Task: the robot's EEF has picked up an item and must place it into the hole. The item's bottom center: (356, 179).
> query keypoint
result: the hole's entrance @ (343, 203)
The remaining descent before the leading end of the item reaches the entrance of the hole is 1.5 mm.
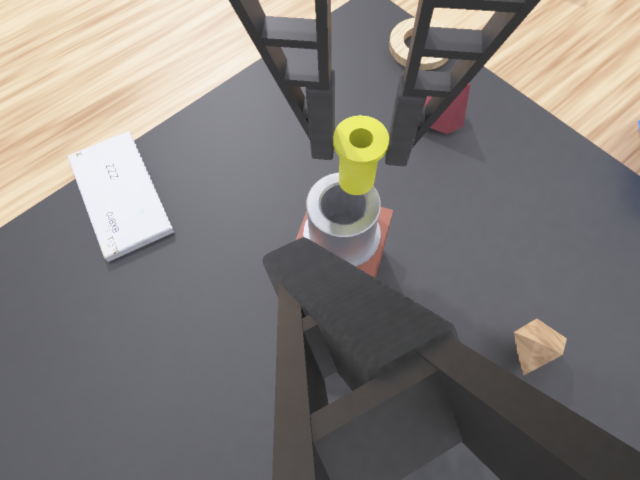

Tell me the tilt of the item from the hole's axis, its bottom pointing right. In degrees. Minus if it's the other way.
-1
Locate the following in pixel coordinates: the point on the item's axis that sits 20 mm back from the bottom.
(360, 145)
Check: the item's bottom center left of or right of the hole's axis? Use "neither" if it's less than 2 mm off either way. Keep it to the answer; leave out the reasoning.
Right
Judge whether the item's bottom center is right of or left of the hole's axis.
Right
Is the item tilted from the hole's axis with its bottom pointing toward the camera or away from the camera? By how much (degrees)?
Away, 1°
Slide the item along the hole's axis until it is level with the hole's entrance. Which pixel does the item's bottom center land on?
(356, 181)
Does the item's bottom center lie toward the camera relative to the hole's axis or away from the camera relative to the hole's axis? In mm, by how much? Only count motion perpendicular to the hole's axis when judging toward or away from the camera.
Away, 8.7 mm
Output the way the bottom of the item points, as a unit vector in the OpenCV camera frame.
[0.01, 0.40, 0.92]
